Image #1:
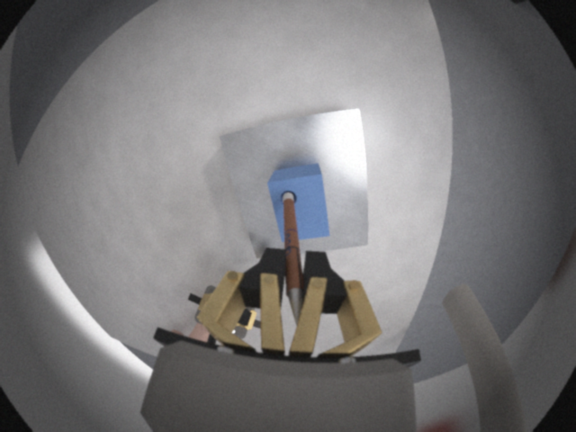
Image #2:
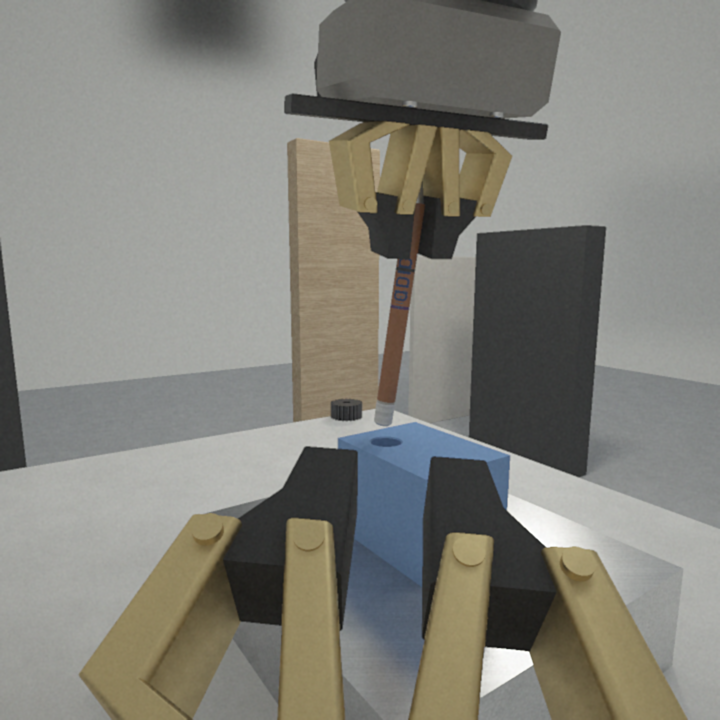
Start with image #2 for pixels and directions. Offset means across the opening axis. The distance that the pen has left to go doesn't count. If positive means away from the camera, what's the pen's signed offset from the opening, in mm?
+3.8 mm

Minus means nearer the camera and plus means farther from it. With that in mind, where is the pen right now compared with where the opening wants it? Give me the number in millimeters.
+3.8 mm

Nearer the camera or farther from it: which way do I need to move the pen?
Nearer the camera.

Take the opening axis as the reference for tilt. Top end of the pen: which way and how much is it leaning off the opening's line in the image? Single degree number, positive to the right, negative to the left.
8°

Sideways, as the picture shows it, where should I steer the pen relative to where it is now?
Further right

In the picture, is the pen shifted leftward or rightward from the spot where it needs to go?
It's shifted leftward.
